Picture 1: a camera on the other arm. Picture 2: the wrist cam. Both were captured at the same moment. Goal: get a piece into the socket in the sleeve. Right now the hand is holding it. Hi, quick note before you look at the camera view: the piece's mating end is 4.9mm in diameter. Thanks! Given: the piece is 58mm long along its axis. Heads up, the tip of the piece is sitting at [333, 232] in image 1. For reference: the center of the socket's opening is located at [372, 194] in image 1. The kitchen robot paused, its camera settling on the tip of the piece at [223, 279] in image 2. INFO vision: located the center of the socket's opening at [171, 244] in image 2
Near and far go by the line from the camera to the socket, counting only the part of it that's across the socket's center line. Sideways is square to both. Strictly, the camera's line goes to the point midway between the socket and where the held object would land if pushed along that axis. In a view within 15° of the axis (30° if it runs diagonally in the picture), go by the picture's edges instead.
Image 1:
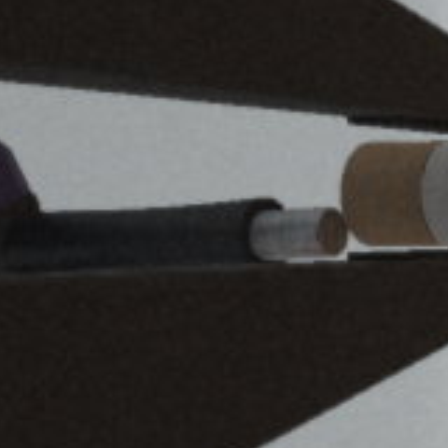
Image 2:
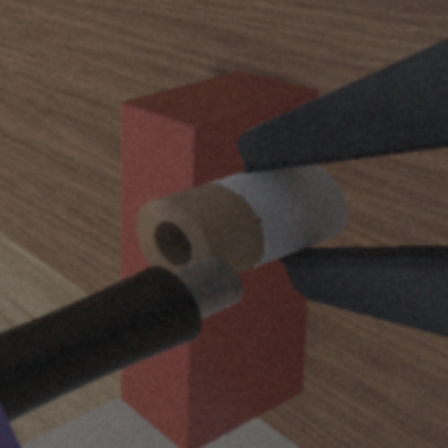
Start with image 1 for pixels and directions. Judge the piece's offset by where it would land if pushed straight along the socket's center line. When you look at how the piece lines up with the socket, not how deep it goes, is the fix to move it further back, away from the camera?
Yes
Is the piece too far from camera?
No
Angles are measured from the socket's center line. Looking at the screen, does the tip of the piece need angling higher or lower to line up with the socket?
Lower
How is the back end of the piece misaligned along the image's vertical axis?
Tilted down
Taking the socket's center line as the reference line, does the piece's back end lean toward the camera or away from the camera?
away
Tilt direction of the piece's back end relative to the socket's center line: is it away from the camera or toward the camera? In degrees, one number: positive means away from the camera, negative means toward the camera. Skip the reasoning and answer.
2
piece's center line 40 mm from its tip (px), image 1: [20, 247]
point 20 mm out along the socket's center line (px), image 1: [207, 195]
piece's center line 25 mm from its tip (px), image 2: [36, 361]
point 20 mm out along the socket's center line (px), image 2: [34, 291]
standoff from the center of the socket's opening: 0 mm
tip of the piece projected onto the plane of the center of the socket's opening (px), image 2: [225, 278]
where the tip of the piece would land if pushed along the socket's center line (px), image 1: [335, 232]
